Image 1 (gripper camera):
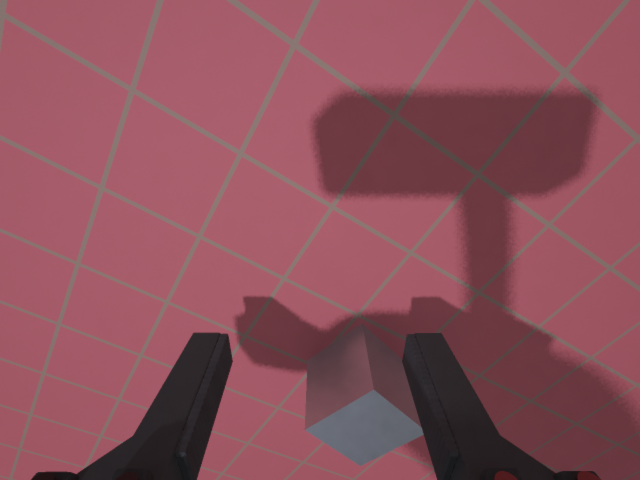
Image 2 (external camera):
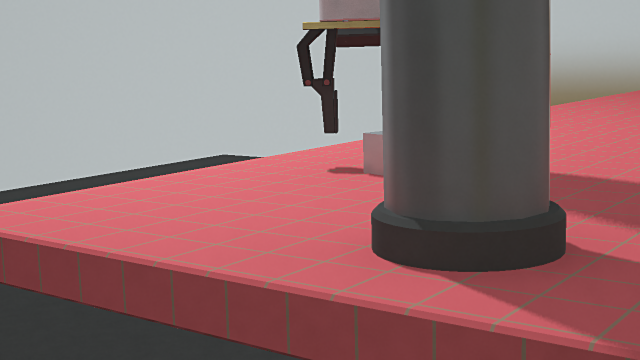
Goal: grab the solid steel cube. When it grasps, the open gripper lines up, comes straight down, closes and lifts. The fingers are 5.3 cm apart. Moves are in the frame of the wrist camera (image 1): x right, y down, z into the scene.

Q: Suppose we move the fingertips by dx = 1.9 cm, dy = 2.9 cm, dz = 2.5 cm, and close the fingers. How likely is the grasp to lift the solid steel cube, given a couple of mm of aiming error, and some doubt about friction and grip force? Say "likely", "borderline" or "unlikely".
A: likely

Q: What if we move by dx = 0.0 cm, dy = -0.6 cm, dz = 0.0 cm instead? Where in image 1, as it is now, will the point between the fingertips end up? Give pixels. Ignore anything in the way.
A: [317, 327]

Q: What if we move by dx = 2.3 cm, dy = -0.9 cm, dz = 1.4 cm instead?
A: [382, 308]
